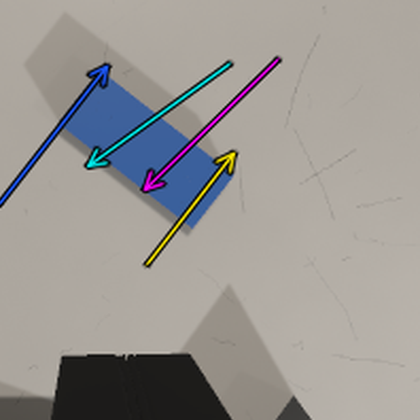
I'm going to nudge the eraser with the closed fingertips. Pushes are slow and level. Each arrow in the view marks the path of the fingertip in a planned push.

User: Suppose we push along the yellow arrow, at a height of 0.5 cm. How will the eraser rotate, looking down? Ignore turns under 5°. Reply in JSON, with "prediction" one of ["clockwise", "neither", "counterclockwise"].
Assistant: {"prediction": "counterclockwise"}
